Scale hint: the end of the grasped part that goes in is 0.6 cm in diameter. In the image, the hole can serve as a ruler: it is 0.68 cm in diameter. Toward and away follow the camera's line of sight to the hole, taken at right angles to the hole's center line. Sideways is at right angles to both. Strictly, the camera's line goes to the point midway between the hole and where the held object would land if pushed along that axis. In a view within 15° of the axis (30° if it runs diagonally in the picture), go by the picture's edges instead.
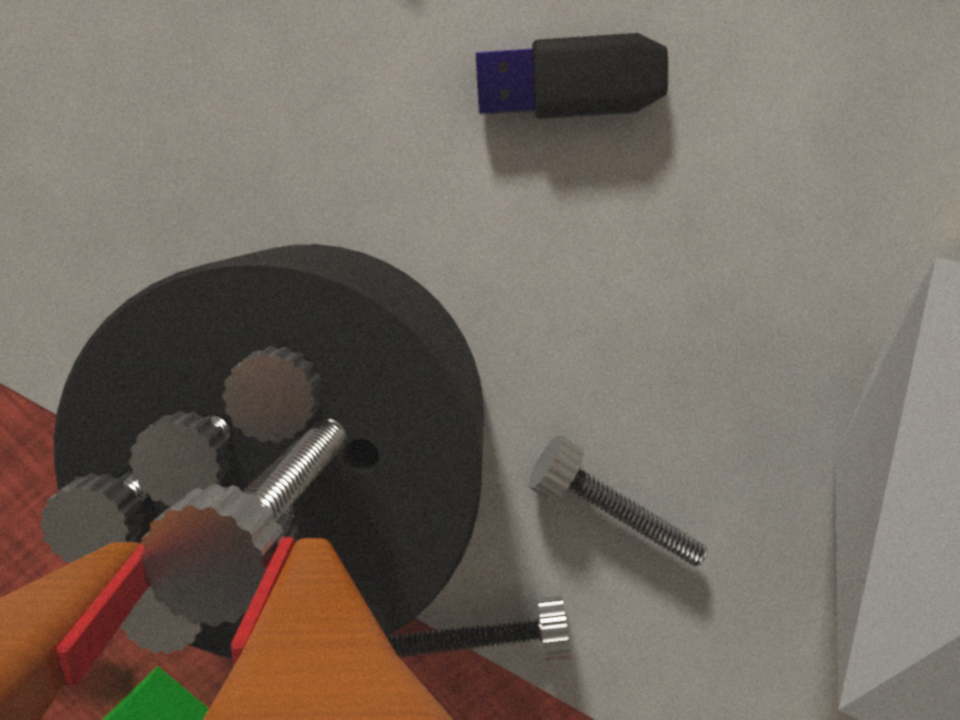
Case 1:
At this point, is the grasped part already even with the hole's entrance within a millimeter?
No
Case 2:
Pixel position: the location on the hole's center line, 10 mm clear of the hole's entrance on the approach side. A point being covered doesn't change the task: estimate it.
(350, 476)
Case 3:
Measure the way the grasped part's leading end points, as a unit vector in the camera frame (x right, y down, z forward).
[0.12, -0.23, 0.97]
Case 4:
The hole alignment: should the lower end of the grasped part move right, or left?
Right
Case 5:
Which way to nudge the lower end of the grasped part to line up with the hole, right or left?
Right
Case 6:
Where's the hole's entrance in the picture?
(360, 456)
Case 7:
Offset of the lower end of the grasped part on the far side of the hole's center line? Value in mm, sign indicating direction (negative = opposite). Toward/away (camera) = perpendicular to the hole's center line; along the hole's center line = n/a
-5.3
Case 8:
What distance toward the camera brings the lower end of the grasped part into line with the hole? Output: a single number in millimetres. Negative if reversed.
-5.3
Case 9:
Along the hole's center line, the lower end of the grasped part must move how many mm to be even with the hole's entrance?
11.5 mm
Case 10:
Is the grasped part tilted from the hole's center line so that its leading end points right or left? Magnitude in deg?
Right, 5°
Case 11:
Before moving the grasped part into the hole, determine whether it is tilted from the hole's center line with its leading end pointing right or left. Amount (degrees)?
Right, 5°
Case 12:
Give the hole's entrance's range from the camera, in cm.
13.9 cm
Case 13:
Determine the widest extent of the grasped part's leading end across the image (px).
35 px
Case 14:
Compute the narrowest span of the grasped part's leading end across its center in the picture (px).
32 px
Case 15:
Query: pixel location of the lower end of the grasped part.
(329, 435)
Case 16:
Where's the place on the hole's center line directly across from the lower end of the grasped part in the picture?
(349, 480)
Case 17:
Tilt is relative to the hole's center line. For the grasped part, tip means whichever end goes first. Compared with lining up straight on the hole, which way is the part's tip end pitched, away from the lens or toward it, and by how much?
Toward the lens, 4°
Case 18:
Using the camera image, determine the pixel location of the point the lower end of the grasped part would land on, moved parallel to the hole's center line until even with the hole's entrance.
(342, 415)
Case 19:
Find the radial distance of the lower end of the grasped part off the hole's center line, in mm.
8.5 mm
